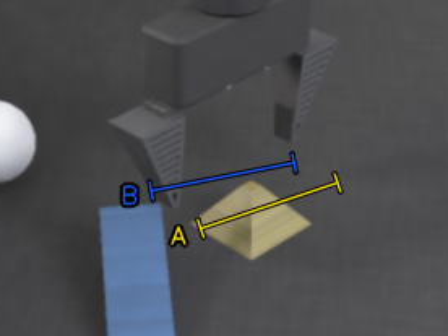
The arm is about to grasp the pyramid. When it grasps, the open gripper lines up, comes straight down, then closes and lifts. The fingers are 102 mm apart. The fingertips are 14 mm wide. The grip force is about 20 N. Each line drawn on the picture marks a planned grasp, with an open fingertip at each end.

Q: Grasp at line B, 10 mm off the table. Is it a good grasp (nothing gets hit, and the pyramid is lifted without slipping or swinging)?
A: No.
